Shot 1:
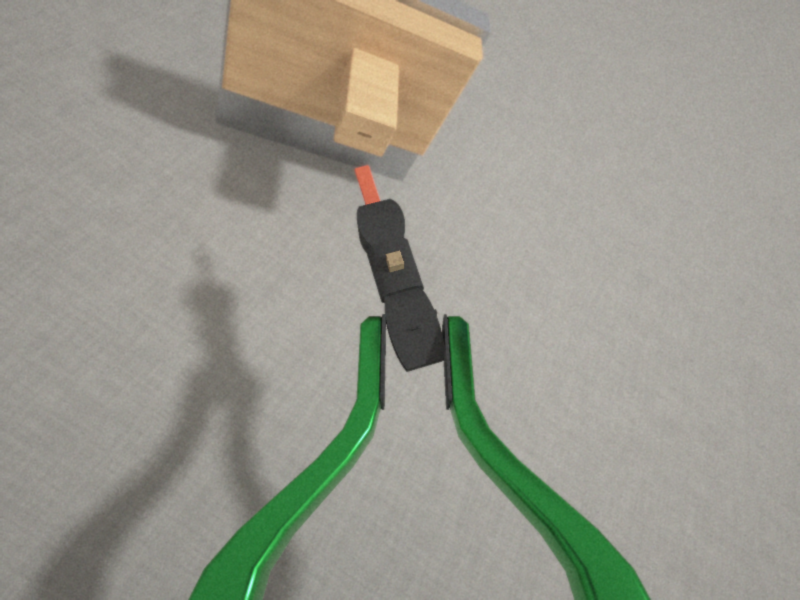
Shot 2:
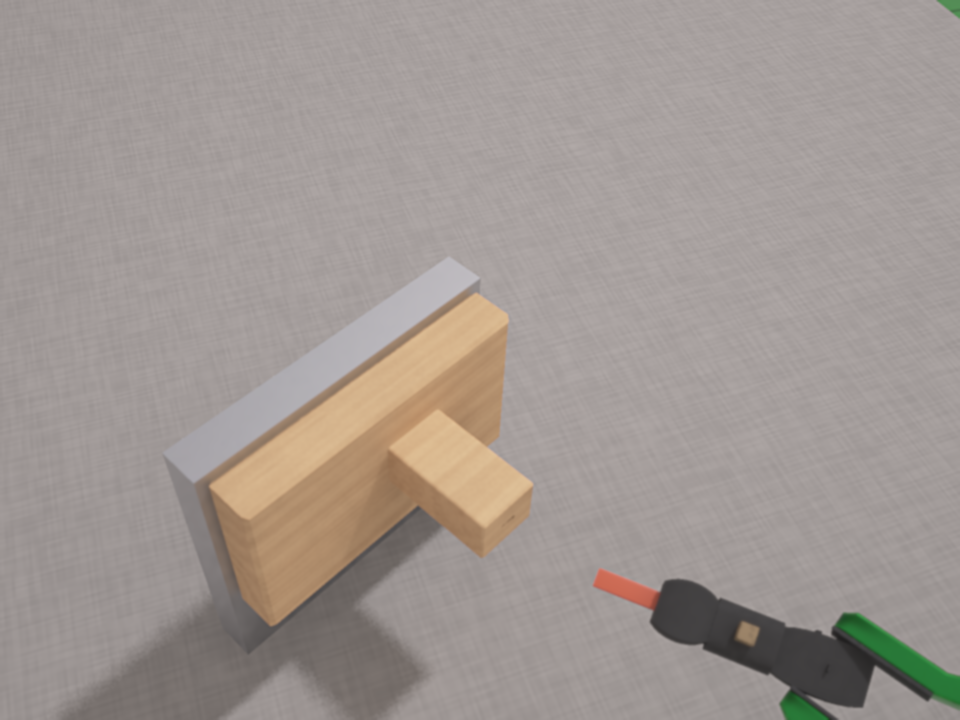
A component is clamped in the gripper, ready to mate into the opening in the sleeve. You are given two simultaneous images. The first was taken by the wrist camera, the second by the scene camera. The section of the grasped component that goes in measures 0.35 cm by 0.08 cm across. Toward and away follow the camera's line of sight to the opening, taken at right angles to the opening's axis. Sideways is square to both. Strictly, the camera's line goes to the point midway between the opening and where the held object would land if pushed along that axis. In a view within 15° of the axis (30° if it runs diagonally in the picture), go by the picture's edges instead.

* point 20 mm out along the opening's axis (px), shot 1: (359, 190)
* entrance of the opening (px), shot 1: (364, 135)

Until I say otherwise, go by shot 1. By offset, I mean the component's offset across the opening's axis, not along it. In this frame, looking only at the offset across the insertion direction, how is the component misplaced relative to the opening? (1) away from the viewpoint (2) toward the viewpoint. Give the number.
2

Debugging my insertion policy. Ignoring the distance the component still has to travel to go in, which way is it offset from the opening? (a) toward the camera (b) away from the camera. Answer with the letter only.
a
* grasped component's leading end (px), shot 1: (361, 167)
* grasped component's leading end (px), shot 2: (595, 577)
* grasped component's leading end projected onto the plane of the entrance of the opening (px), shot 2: (501, 500)
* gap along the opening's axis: 23 mm
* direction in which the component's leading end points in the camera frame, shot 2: [-0.92, -0.33, 0.21]
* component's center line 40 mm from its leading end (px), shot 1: (412, 326)

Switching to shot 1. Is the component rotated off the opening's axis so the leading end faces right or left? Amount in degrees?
left, 19 deg

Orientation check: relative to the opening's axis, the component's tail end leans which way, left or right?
right

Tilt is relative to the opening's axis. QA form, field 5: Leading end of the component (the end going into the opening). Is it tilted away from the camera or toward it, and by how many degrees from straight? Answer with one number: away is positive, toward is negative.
-7°
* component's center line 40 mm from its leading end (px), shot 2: (818, 665)
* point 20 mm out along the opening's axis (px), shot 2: (586, 585)

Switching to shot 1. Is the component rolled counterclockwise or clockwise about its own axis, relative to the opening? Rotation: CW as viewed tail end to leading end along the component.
counterclockwise

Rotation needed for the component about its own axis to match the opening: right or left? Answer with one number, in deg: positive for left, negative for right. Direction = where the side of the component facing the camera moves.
-23
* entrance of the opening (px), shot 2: (508, 521)
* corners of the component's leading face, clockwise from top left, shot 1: (354, 168), (368, 165), (368, 167), (354, 170)
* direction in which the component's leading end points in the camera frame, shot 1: [-0.29, -0.90, 0.32]
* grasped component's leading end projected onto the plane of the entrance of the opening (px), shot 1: (367, 101)

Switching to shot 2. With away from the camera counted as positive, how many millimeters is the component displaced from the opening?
-11 mm

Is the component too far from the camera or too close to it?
Too close to the camera, by 11 mm.
